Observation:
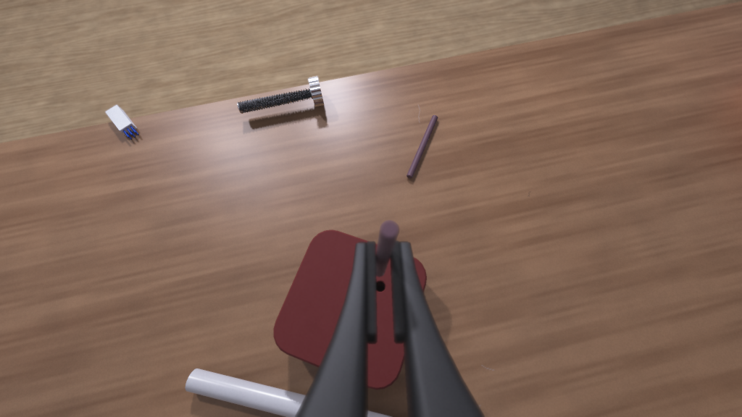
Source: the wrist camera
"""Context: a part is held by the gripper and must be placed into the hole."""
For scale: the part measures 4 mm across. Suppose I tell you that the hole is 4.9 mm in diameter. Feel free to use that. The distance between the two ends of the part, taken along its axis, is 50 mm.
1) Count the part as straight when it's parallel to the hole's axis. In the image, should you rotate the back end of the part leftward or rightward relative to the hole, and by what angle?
Leftward, 3°

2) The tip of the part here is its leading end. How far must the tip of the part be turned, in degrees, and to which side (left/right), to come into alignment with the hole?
3 degrees, right
